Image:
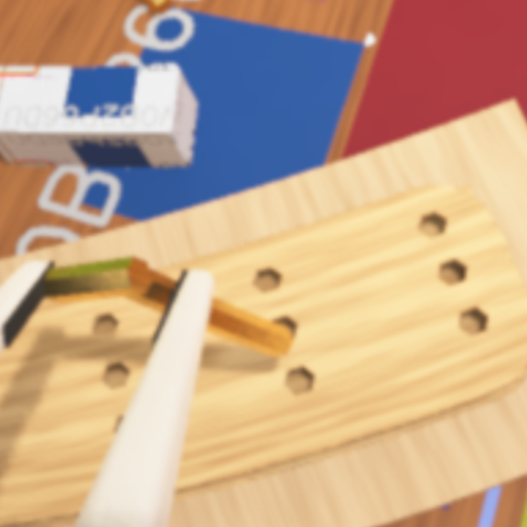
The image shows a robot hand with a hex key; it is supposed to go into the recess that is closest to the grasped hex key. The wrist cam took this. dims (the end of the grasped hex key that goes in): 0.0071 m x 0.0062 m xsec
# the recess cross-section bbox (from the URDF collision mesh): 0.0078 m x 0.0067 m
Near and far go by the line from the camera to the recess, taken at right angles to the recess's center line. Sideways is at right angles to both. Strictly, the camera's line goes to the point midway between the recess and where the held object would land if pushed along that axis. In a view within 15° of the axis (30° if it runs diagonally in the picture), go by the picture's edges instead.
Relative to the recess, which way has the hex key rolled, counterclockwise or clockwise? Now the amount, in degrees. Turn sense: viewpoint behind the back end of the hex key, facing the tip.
Clockwise, 17°
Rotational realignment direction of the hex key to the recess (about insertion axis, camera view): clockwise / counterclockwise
counterclockwise
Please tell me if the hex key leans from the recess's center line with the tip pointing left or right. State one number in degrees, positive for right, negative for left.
19
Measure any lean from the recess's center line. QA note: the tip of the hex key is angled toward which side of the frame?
Right
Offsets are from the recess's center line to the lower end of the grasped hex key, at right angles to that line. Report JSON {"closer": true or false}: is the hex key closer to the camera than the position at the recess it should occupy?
{"closer": false}
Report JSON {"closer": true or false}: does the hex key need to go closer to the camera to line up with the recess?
{"closer": true}
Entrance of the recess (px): (299, 380)
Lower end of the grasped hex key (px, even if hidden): (281, 342)
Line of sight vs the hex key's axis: 36°
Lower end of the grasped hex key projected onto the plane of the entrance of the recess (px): (300, 368)
